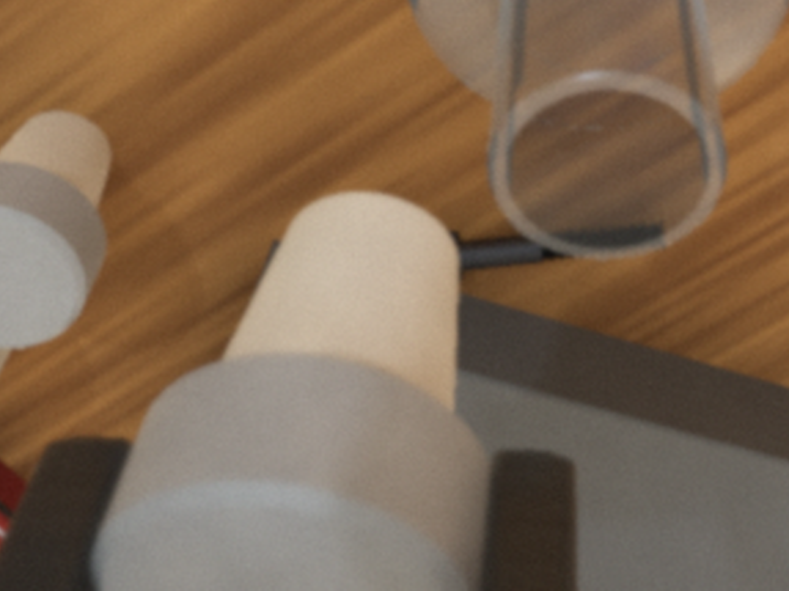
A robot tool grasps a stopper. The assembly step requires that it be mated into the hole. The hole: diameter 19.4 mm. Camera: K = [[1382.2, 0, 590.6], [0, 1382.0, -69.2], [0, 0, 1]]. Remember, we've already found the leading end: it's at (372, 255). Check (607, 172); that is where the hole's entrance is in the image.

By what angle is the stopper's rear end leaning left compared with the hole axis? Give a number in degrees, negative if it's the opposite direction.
4

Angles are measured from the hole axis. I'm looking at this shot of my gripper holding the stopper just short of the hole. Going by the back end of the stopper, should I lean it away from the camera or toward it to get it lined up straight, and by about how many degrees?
Toward the camera, 4°

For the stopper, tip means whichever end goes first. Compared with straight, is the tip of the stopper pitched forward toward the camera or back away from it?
The tip is pitched forward toward the camera.

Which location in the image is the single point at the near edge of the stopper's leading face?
(371, 193)

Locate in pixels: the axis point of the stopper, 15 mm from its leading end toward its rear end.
(334, 402)

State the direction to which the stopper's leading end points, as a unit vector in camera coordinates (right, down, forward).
[0.06, -0.55, 0.83]

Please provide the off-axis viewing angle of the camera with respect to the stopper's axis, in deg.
48

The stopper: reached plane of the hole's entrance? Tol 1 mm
no

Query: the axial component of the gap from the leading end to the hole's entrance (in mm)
13.4

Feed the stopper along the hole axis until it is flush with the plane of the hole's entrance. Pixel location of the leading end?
(389, 155)

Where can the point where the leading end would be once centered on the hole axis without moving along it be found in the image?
(611, 272)

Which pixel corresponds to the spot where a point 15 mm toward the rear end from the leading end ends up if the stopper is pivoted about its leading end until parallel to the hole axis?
(347, 394)
